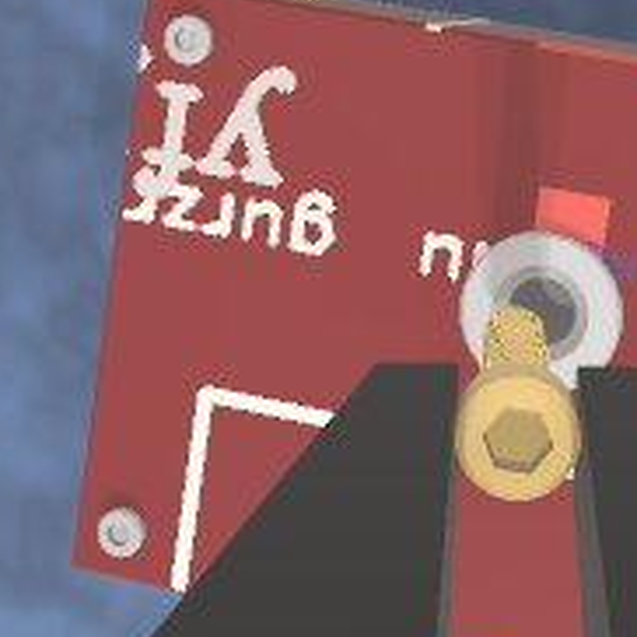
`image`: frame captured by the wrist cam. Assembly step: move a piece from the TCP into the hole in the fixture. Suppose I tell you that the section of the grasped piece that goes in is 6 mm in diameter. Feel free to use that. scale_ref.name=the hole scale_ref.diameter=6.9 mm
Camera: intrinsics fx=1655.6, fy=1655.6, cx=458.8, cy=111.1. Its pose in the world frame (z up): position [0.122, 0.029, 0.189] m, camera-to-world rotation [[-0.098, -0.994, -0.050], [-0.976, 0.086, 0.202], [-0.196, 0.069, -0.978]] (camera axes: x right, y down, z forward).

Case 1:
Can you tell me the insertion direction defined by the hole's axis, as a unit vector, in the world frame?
[0.00, 0.00, -1.00]
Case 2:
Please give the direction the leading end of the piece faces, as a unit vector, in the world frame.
[0.01, 0.17, -0.99]
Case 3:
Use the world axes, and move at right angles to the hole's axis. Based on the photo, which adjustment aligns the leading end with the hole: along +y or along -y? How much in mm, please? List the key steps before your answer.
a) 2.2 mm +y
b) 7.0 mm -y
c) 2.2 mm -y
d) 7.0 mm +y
Move right ≈ 2.1 mm, along [-0.10, -0.99, 0.00]
Move down in the image ≈ -1.6 mm, along [-0.99, 0.10, 0.00]
y: 2.1 × -0.99 + -1.6 × 0.1 = -2.2 mm
Answer: c
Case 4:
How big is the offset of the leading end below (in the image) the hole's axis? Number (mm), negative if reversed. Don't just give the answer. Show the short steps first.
Leading end at (514, 335), hole at (539, 314)
Gap along the axis ≈ 2.8 mm
Pushed straight in, it lands at (518, 329)
Its miss has a component of 15.7 px down in the image
Scale that way ≈ 10.03 px/mm
Offset = 15.7 / 10.03 = 1.6 mm
Answer: 1.6
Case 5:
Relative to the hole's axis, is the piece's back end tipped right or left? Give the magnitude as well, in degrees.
Right, 10 degrees
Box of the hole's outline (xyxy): [505, 279, 574, 349]
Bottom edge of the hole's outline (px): (539, 349)
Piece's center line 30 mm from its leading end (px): (516, 410)
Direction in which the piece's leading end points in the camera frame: [0.03, -0.06, 1.00]
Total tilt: 10 degrees
